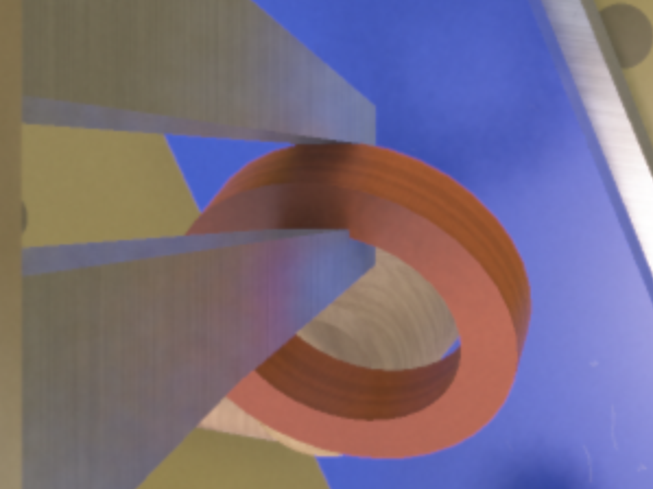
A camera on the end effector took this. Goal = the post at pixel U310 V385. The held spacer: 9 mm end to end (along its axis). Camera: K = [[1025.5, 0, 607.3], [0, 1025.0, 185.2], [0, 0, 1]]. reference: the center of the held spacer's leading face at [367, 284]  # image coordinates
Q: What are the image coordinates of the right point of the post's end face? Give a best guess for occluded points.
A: [377, 389]

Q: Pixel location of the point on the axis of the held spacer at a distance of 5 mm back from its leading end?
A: [354, 309]

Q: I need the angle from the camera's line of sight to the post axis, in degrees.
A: 33

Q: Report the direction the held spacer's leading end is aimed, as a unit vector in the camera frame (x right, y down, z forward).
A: [0.12, -0.54, 0.84]

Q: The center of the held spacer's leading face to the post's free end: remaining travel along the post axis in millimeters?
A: 13 mm

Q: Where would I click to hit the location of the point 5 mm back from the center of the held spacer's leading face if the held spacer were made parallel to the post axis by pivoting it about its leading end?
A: [352, 296]

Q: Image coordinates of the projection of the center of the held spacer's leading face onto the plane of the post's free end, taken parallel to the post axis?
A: [401, 257]

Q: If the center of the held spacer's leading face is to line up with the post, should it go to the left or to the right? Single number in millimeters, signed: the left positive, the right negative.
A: 15

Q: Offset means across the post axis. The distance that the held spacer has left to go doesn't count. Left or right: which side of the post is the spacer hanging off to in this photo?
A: right

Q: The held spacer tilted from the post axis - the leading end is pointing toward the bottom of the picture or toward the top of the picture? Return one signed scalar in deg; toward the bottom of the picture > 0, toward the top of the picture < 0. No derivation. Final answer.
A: -21

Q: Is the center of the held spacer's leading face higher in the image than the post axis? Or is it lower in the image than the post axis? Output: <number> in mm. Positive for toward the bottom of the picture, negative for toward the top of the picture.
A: -20

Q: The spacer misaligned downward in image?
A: No
